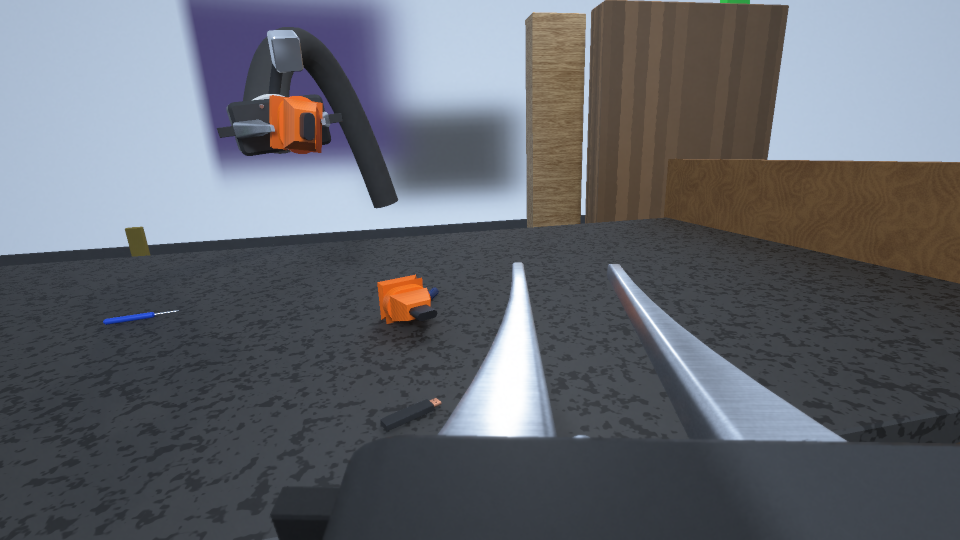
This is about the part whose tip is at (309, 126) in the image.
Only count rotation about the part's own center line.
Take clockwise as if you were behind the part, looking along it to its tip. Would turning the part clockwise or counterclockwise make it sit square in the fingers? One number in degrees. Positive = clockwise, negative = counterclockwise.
15
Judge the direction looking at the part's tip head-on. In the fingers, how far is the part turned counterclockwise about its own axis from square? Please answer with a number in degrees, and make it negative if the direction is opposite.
-15
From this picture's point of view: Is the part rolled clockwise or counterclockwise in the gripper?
Clockwise
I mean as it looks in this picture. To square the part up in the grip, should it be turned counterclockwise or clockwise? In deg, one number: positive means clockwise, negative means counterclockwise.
-15
